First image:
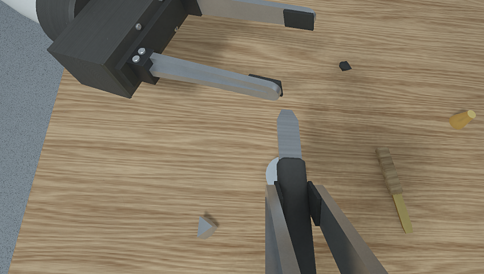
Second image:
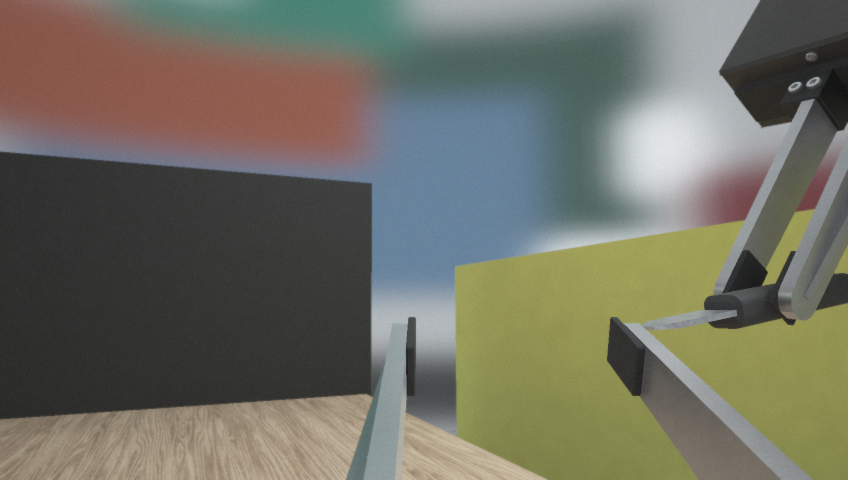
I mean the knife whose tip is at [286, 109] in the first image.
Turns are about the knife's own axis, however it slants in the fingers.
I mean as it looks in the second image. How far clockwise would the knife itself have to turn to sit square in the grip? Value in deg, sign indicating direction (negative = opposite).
7

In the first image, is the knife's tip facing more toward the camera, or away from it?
Away
